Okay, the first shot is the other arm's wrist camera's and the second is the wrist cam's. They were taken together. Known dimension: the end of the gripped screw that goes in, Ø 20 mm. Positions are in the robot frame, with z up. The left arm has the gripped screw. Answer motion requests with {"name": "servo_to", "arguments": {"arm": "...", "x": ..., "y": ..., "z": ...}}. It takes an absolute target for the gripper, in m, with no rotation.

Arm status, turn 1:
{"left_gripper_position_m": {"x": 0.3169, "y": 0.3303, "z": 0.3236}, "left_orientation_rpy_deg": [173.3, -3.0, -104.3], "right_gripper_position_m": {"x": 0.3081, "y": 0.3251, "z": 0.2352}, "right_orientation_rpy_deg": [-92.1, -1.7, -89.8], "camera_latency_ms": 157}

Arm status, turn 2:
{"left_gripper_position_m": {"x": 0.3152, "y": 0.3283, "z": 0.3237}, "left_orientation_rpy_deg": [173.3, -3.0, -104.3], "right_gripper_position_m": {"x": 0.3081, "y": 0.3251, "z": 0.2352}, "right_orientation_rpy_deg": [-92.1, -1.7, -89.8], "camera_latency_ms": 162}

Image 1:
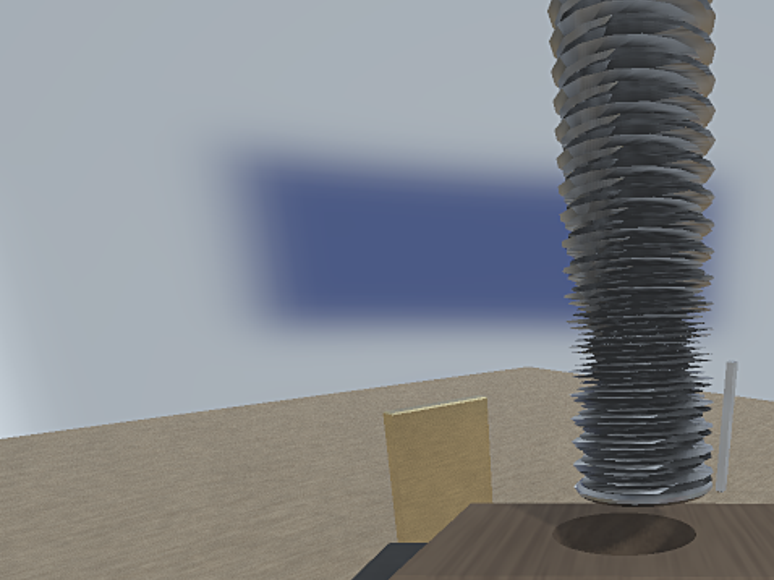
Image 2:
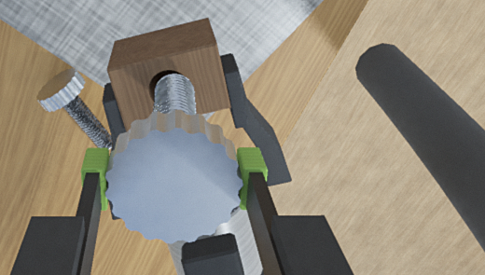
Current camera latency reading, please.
162 ms
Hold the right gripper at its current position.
{"name": "servo_to", "arguments": {"arm": "right", "x": 0.3081, "y": 0.3251, "z": 0.2352}}
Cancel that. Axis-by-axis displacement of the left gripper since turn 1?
{"x": -0.0017, "y": -0.0020, "z": 0.0001}
